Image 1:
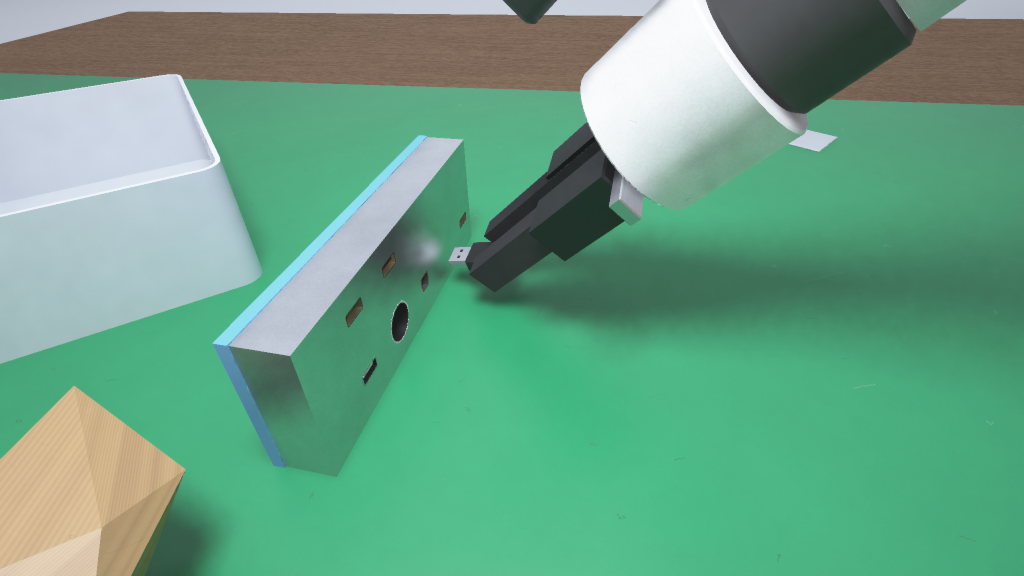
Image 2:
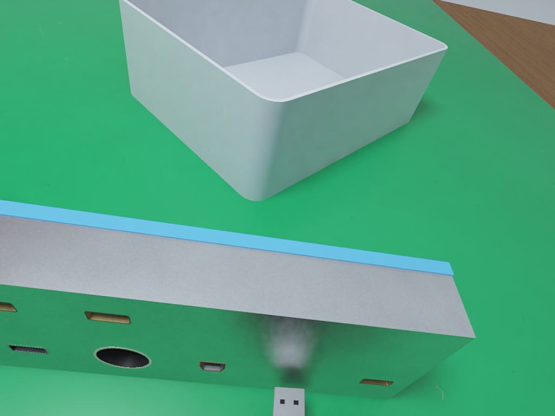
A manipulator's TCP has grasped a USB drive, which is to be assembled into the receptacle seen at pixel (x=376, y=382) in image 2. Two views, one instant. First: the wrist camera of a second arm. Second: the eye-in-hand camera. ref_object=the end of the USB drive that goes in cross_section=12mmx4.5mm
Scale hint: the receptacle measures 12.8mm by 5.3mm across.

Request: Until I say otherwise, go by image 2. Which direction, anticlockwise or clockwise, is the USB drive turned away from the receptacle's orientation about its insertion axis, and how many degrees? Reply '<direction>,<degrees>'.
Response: anticlockwise,10.1
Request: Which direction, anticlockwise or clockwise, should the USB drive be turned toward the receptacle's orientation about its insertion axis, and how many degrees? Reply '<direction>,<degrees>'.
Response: clockwise,10.1
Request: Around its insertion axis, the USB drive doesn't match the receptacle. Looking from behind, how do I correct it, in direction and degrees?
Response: Clockwise by 10.1°
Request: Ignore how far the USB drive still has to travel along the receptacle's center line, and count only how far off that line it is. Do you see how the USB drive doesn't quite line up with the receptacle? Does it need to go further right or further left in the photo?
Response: It needs to go further right.
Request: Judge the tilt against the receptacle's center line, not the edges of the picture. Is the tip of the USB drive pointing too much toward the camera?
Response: No
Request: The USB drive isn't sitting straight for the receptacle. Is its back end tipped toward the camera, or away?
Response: Toward
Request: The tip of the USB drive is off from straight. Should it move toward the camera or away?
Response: toward
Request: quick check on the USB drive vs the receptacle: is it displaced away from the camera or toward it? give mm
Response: toward the camera, 8 mm
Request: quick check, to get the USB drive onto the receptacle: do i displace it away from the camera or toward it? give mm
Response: away from the camera, 8 mm
